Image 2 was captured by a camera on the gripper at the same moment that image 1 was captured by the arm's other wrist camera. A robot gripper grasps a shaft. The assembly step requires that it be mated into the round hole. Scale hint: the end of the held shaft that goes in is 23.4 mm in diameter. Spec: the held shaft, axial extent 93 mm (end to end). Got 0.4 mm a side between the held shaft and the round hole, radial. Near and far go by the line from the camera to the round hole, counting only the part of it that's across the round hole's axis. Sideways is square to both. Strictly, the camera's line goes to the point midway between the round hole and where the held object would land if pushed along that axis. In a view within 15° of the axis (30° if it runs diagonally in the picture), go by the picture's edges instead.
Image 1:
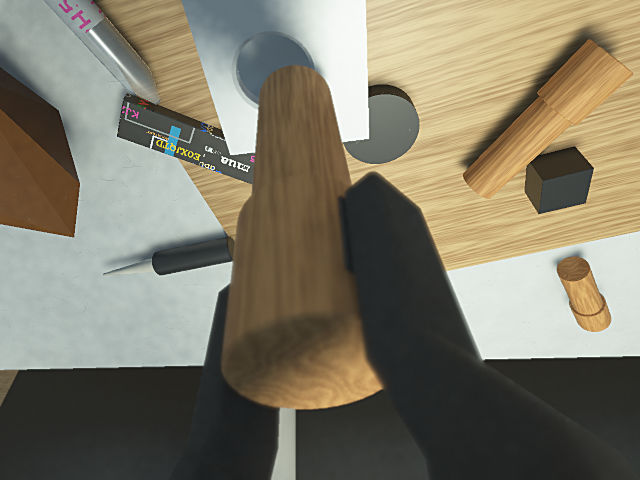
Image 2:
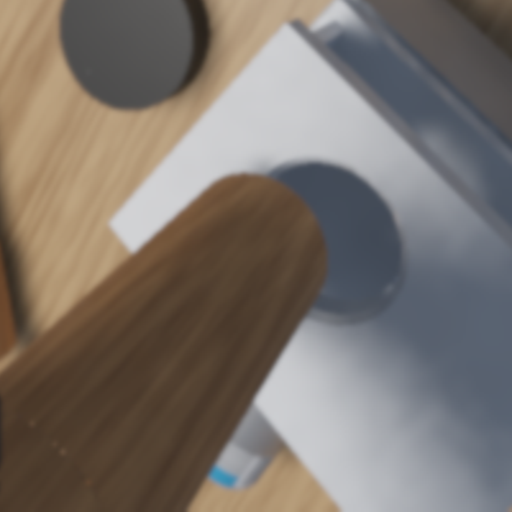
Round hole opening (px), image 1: (273,75)
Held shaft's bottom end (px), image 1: (295,102)
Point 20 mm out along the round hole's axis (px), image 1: (271,106)
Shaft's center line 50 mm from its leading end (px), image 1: (302,198)
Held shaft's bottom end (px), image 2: (255,245)
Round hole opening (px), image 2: (323,240)
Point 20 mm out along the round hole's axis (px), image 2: (278,298)
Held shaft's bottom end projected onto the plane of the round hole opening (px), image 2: (270,230)
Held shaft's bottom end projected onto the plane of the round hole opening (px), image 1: (295,93)

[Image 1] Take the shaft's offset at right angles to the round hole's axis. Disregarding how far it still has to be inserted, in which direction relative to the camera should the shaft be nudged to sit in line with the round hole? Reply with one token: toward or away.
toward

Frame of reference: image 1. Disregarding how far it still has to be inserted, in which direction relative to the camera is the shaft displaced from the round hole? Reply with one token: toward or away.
away

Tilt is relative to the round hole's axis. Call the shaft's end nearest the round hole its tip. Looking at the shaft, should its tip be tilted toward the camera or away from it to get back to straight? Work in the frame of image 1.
toward

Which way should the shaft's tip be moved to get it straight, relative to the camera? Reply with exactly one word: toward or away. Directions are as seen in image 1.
toward

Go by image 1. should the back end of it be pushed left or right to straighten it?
left

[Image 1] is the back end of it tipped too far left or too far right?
right

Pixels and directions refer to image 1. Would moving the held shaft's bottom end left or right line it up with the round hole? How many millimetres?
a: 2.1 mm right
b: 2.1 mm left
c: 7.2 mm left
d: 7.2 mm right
c

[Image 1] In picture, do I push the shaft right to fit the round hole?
No

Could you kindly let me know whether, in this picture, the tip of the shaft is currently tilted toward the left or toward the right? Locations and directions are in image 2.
The tip is tilted toward the left.

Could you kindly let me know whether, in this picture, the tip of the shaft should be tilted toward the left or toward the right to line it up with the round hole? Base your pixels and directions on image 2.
The tip should be tilted toward the right.
